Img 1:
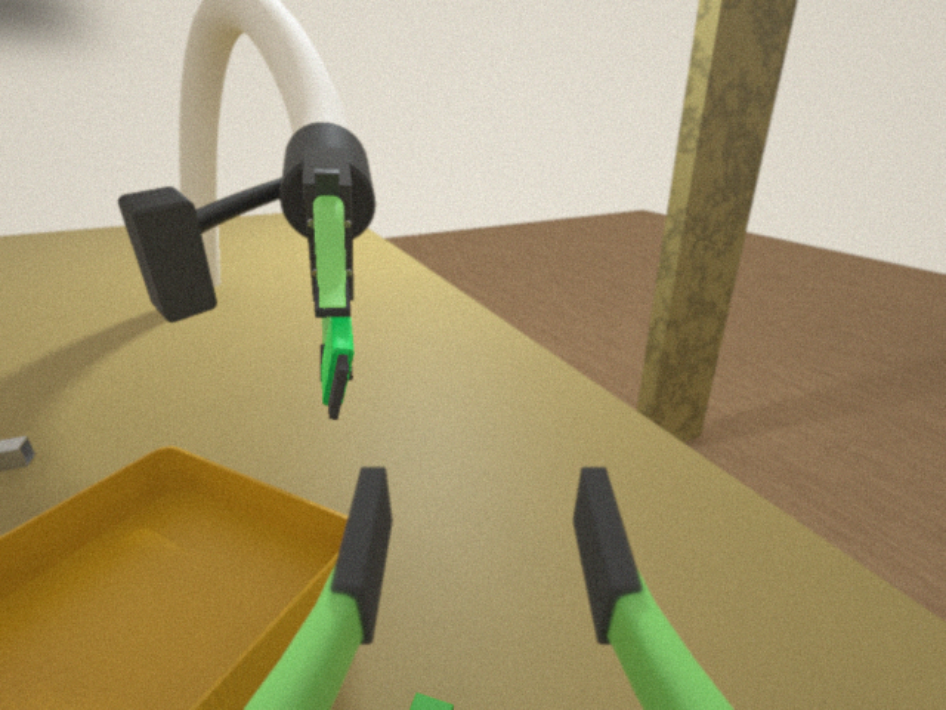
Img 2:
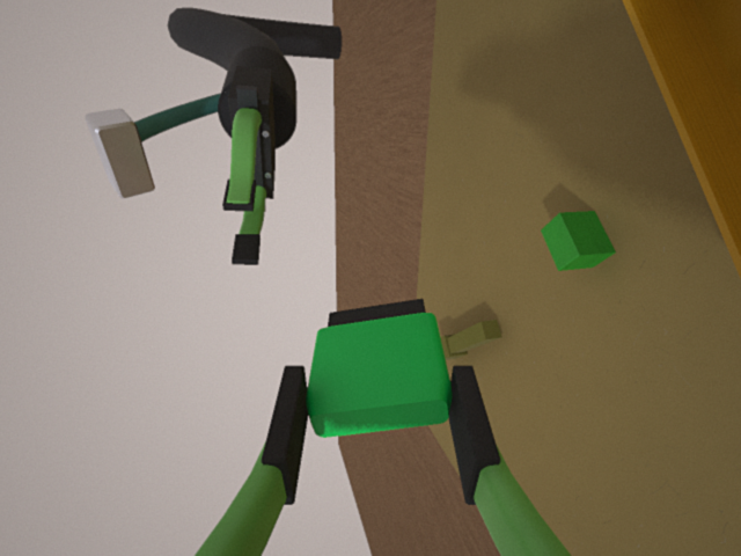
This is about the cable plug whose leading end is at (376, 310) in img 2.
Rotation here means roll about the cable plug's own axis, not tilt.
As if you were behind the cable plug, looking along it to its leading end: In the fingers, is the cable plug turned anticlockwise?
yes
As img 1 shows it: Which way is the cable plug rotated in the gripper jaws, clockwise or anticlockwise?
clockwise
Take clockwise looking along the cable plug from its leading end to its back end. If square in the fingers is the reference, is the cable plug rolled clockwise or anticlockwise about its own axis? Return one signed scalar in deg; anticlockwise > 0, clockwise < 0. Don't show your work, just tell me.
-11
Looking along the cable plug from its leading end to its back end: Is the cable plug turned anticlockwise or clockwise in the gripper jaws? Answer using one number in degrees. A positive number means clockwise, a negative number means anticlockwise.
+11
